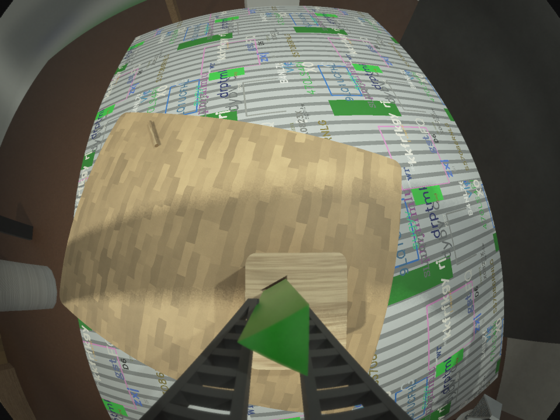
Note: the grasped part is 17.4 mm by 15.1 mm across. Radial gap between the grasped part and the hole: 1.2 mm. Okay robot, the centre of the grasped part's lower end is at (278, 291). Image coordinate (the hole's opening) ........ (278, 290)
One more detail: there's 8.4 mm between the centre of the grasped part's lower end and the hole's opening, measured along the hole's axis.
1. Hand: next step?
It's lined up and straight, so slide it straight in.
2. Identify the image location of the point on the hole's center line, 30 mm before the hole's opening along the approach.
(278, 296)
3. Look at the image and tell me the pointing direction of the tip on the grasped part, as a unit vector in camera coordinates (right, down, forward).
[-0.02, 0.27, 0.96]
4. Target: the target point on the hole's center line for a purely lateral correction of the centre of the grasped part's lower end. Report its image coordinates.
(278, 291)
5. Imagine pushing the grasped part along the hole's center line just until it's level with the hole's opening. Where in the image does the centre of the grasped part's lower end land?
(278, 290)
